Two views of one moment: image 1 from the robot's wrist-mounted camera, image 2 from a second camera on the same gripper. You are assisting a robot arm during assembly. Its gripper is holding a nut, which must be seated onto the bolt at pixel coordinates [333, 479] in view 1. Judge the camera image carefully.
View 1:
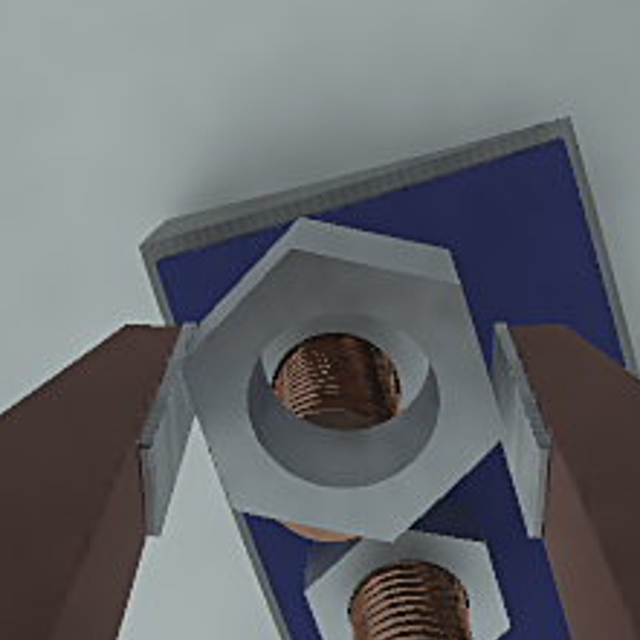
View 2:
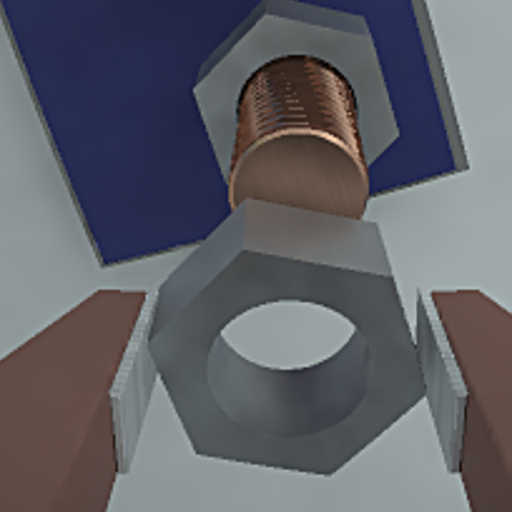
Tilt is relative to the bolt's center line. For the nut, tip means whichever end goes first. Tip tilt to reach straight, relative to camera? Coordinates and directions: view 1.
2.1° away from the camera.
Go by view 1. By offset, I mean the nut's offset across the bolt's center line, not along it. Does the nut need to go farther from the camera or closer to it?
Farther from the camera, by 14.2 mm.
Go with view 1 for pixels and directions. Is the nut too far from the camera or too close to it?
Too close to the camera, by 14.2 mm.
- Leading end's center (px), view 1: (346, 354)
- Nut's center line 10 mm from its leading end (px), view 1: (344, 389)
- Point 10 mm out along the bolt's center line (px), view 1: (332, 520)
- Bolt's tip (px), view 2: (299, 194)
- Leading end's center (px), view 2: (287, 308)
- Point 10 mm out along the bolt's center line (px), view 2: (300, 235)
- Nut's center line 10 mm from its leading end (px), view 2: (289, 353)
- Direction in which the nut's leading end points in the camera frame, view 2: [-0.02, -0.22, 0.97]
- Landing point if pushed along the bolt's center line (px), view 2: (287, 305)
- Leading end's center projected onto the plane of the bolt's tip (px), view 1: (346, 351)
